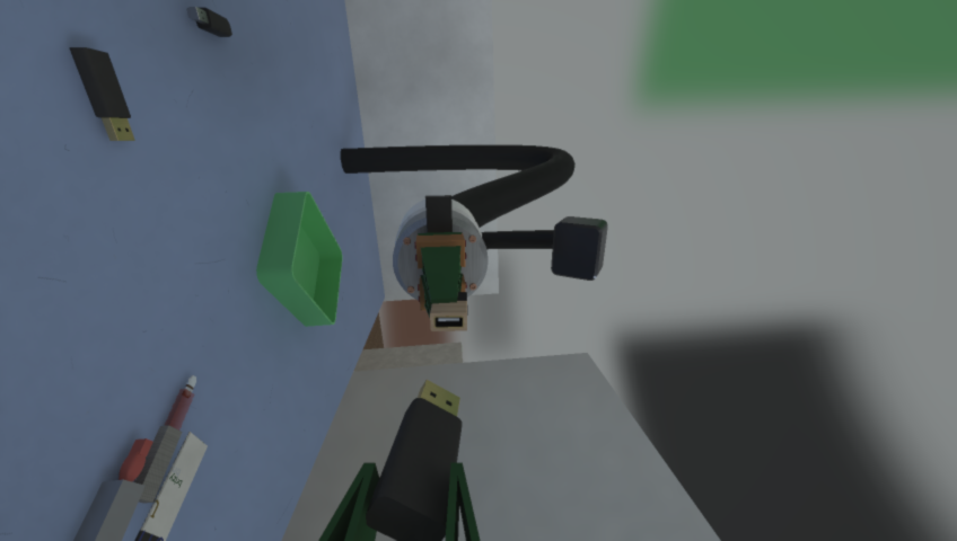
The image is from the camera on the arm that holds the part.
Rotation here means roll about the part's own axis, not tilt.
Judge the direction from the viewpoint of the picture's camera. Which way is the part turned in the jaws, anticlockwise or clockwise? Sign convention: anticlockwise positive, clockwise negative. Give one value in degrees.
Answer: -31
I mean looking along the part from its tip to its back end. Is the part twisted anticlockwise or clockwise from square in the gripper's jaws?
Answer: Anticlockwise
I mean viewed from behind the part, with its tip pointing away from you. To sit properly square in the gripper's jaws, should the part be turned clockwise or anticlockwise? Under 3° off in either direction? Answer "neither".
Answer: Anticlockwise
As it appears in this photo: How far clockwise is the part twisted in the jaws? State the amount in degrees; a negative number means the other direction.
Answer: 31
